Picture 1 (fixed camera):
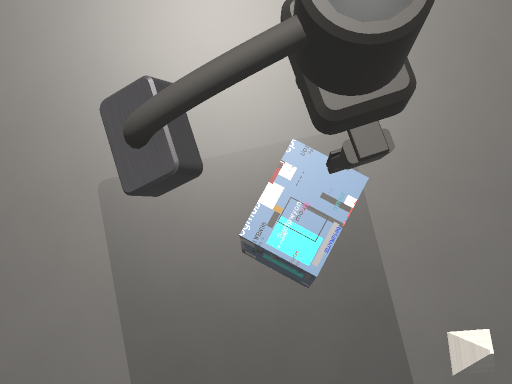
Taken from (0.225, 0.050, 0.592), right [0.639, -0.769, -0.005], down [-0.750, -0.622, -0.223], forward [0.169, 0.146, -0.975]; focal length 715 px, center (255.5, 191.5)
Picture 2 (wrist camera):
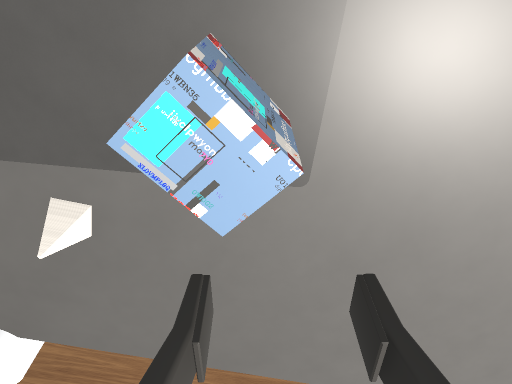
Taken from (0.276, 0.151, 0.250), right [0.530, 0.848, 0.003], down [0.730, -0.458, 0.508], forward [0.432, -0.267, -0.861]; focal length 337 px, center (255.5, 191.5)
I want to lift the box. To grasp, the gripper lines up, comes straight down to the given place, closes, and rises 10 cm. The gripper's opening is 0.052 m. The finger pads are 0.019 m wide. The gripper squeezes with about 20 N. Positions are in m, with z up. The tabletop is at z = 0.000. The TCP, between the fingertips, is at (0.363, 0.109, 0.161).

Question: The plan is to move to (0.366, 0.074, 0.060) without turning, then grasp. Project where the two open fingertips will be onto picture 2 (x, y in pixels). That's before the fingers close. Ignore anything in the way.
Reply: (189, 199) and (267, 199)

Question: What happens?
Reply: It slips out as the fingers close.

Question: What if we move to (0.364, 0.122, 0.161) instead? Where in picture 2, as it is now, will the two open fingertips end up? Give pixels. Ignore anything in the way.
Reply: (243, 281) and (387, 281)

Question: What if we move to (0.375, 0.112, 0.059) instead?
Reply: (244, 181) and (324, 181)

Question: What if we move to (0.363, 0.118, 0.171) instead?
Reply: (231, 304) and (384, 304)

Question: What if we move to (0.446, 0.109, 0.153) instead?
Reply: (312, 382) and (417, 382)

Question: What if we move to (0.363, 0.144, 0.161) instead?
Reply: (294, 255) and (445, 254)

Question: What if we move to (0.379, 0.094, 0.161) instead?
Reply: (205, 332) and (333, 332)

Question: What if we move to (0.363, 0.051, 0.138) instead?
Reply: (117, 302) and (226, 302)

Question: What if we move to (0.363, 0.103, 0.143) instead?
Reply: (205, 266) and (329, 265)
